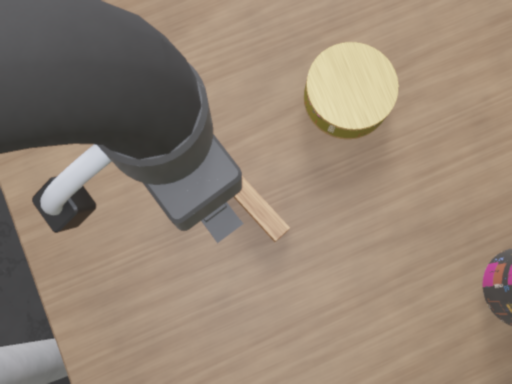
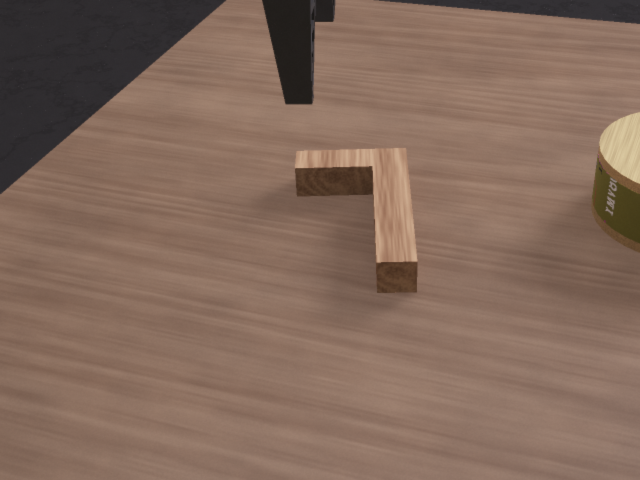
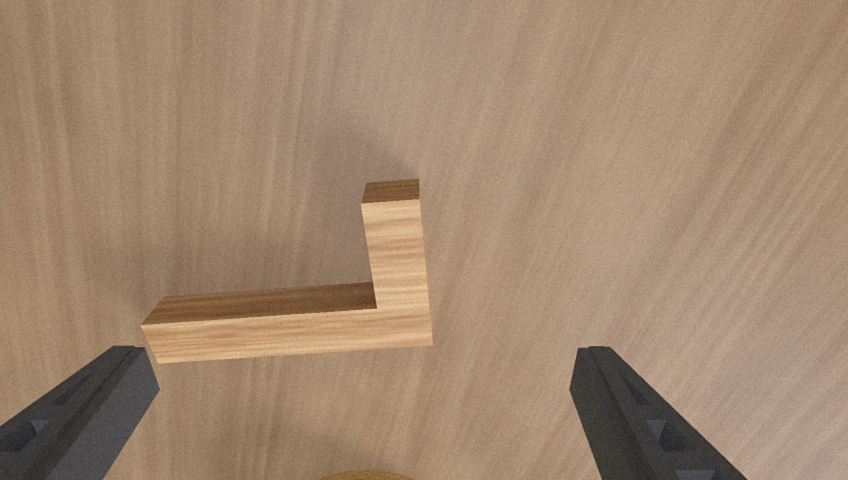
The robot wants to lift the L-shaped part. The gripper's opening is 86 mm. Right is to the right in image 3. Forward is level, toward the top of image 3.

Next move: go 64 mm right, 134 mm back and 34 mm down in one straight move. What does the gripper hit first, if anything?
Nothing
